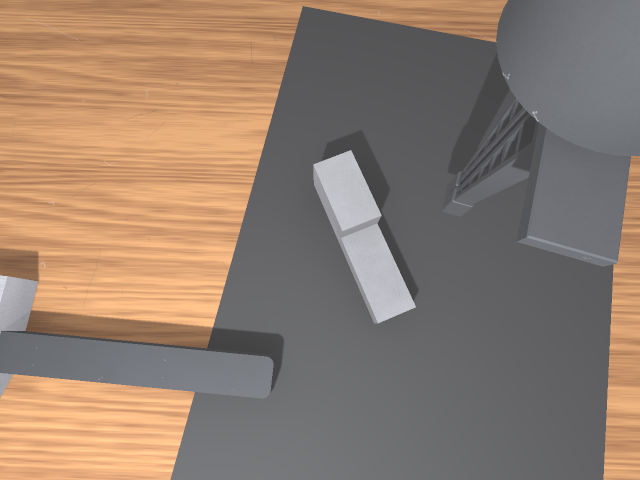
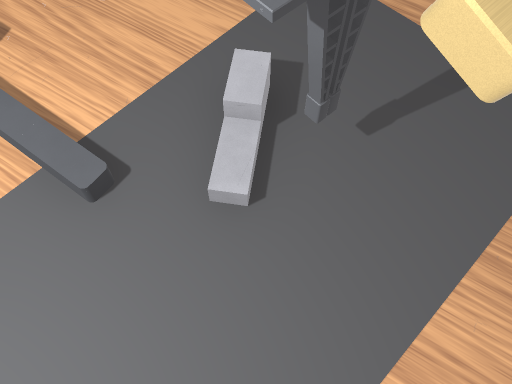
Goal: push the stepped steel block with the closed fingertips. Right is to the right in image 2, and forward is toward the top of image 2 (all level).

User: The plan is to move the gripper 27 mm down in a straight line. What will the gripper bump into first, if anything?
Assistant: Nothing
